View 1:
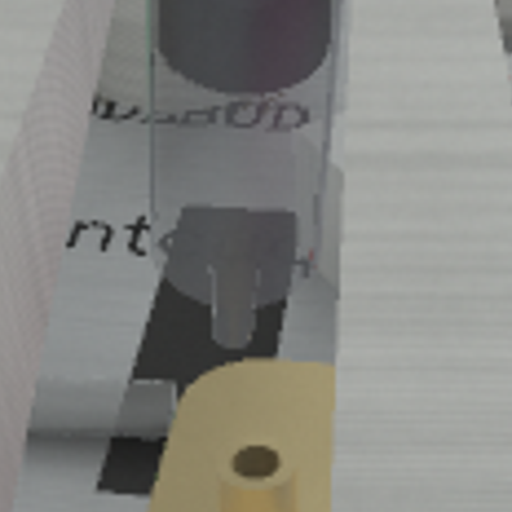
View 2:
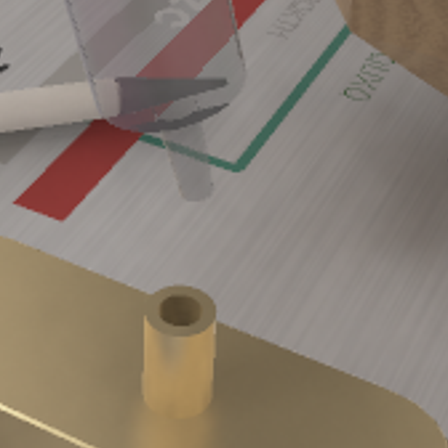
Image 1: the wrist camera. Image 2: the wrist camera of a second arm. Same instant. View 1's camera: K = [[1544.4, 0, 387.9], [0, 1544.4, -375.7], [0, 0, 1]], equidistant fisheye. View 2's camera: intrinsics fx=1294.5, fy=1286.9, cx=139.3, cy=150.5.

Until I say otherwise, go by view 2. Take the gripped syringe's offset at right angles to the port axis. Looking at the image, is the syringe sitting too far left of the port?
No
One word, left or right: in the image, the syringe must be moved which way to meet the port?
left
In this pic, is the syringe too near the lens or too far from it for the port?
Too far
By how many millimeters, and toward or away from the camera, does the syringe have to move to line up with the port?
1.2 mm toward the camera.
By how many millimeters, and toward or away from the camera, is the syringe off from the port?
1.2 mm away from the camera.
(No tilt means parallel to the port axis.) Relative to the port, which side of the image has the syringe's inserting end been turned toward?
Right
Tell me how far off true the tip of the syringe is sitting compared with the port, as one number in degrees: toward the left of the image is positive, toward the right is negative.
-13.1°
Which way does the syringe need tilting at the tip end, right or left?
Left
